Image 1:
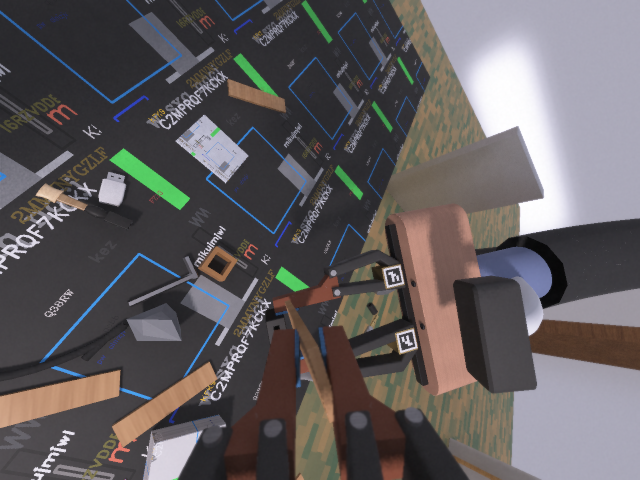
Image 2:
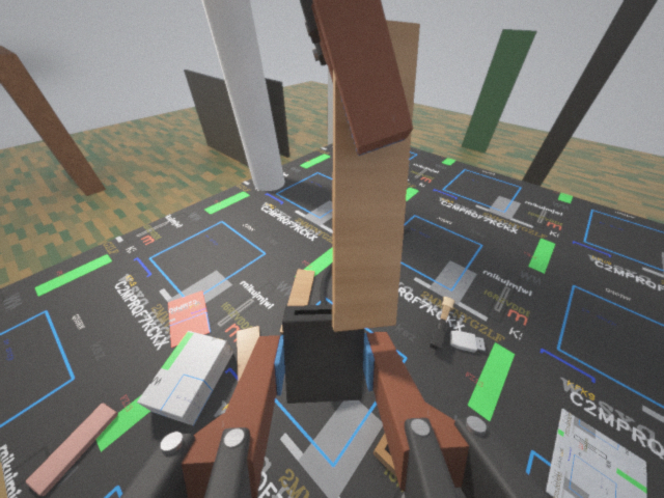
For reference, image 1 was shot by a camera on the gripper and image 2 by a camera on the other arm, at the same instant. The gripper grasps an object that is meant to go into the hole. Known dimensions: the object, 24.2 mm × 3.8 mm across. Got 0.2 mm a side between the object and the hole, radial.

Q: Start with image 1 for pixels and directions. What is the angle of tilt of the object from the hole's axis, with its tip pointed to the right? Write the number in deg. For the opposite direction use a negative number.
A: 0
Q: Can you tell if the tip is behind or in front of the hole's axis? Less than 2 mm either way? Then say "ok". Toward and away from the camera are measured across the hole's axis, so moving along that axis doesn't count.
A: in front
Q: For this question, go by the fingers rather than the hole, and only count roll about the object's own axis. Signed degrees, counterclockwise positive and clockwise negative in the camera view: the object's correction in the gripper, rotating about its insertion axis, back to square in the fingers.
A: -15°
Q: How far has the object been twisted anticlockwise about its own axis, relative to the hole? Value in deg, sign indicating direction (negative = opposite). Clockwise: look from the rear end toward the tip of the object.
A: 7
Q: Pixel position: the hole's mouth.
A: (279, 343)
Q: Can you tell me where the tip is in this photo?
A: (292, 317)
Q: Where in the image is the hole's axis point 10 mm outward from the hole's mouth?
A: (280, 348)
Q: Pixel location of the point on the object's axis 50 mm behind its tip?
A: (302, 339)
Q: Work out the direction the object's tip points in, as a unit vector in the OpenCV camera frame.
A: [-0.21, 0.08, 0.97]
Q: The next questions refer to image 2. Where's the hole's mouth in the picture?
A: (323, 311)
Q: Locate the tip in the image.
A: (364, 325)
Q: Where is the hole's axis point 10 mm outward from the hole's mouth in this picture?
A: (323, 290)
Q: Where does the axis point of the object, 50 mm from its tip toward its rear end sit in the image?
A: (369, 193)
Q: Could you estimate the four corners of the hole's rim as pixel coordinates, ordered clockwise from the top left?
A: (294, 310), (351, 308), (352, 313), (293, 315)
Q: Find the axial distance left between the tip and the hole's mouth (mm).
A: 0 mm
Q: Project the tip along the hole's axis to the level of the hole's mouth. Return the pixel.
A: (364, 326)
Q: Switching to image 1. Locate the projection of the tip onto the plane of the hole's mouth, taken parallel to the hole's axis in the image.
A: (292, 317)
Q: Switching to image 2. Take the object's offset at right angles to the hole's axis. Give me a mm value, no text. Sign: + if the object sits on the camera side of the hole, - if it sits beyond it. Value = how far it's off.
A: 10
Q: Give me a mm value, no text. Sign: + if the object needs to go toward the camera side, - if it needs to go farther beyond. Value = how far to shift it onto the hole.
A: -10
